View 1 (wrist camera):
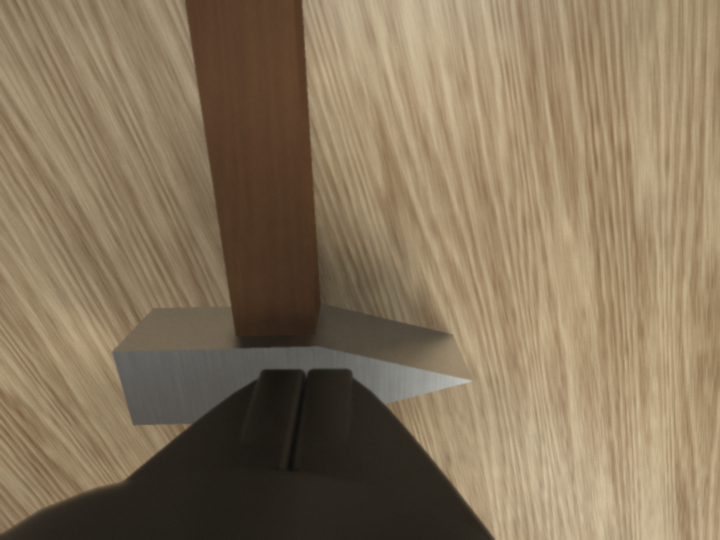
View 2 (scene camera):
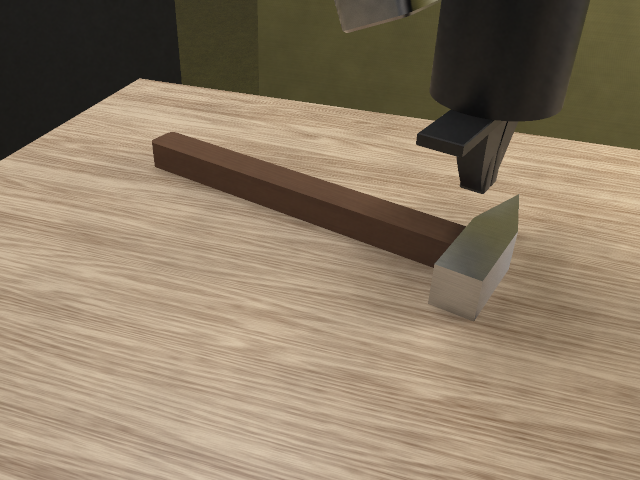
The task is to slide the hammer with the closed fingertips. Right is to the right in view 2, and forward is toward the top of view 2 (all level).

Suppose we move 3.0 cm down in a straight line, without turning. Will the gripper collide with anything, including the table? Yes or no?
Yes
